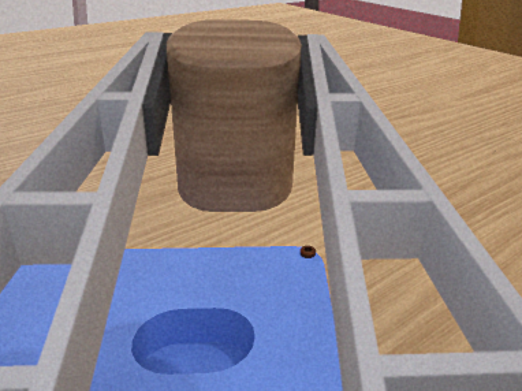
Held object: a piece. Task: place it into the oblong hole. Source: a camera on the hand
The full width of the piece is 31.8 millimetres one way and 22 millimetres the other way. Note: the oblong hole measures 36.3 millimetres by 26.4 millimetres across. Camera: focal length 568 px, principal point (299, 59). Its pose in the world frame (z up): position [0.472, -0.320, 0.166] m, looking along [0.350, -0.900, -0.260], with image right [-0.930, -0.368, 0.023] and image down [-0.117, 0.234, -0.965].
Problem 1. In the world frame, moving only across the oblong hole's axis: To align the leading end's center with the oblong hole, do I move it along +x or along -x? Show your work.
Move right ≈ -12.7 mm, along [-0.86, -0.51, 0.00]
Move farther from the camera ≈ 0.2 mm, along [0.51, -0.86, 0.00]
x: -12.7 × -0.86 + 0.2 × 0.51 = 11.0 mm
=> +x

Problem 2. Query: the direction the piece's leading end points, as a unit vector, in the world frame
[0.13, -0.24, -0.96]

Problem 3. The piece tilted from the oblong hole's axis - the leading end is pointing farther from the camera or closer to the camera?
farther

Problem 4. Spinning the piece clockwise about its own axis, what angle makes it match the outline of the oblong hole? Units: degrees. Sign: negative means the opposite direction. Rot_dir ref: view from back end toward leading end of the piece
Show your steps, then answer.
Across its leading end, its midline runs from (183, 186) to (287, 185)
Matched to the oblong hole, that would run from (183, 185) to (287, 185)
So it's rolled about 0°
=> 0

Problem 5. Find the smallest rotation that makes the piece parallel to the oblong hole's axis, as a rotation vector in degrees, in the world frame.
[14, 7, 0]

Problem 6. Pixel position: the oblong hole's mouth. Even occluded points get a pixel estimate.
(194, 338)

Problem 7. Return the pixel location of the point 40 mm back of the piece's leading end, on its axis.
(234, 63)

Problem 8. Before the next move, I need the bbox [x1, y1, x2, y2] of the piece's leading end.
[182, 162, 287, 212]

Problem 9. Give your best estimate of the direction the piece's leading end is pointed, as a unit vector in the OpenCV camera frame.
[-0.05, 0.86, 0.51]

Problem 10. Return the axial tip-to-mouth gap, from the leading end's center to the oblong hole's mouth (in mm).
49.7 mm

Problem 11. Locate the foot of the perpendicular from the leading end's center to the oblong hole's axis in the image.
(189, 187)

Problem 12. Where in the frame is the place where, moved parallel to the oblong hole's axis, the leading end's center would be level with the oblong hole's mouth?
(236, 335)

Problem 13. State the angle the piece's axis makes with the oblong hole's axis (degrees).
16 deg
